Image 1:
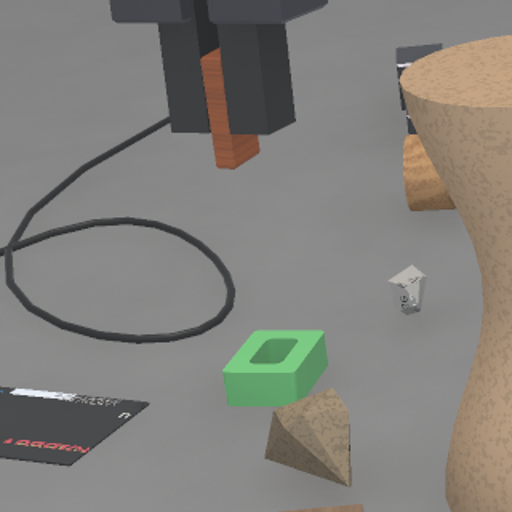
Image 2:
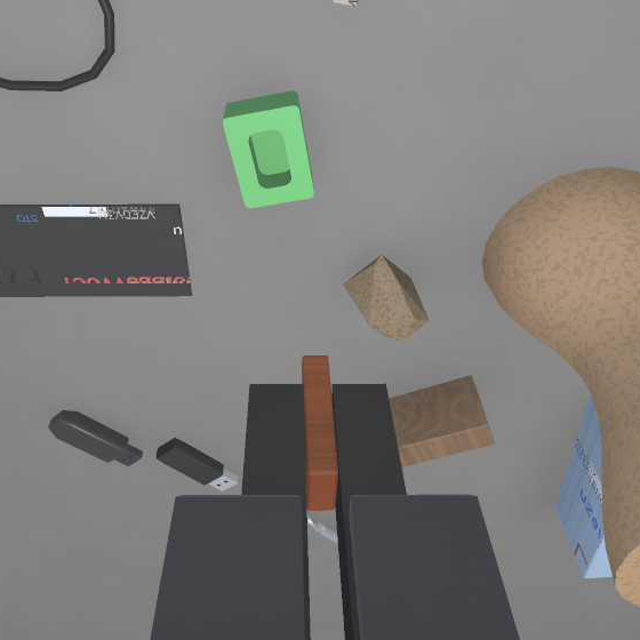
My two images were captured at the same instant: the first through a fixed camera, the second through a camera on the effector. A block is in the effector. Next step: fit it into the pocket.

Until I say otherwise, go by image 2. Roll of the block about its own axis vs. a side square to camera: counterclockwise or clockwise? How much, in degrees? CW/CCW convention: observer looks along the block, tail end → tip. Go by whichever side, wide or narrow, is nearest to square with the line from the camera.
clockwise, 4°
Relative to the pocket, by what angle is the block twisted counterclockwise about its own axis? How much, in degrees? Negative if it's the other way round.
-10
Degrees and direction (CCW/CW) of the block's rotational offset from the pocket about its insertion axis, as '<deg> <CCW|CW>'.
10 CW
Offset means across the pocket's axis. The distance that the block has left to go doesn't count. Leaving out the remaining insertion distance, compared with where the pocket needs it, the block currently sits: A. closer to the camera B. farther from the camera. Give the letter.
B
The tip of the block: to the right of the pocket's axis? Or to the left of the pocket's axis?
right
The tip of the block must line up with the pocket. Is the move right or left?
left
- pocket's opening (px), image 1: (274, 351)
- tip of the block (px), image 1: (238, 161)
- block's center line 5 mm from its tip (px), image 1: (236, 144)
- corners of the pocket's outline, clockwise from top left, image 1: (267, 338), (300, 338), (280, 364), (246, 364)
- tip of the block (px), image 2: (314, 374)
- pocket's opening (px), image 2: (270, 160)
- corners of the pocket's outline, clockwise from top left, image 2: (246, 134), (281, 127), (293, 184), (260, 189)
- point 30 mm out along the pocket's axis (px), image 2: (269, 213)
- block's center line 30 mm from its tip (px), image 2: (321, 484)
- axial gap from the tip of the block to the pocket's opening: 68.6 mm
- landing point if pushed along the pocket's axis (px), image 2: (304, 219)
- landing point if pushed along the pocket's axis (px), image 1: (271, 383)
